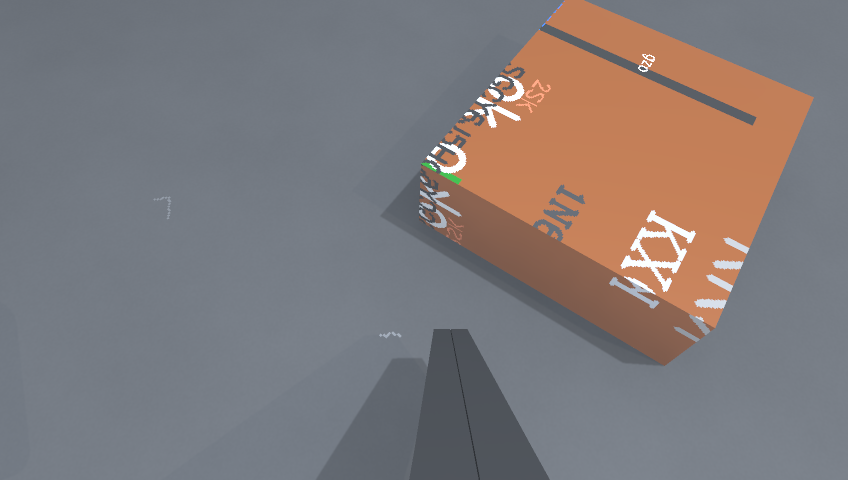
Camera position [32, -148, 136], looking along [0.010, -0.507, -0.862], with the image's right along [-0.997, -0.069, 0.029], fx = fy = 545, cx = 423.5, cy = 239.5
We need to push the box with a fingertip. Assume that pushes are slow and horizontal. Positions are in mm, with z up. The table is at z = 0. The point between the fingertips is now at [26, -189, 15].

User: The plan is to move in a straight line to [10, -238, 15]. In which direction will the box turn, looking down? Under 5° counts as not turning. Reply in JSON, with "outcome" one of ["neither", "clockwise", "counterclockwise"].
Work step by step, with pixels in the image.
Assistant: The push goes from [449, 354] to [513, 186].
In the image, it goes mostly up.
The center of mass is at [612, 160]. Projected to the push's height, it's at [614, 155].
The push's line passes left of the center of mass.
Pushing up, left of the center of mass, turns it clockwise.
Answer: {"outcome": "clockwise"}
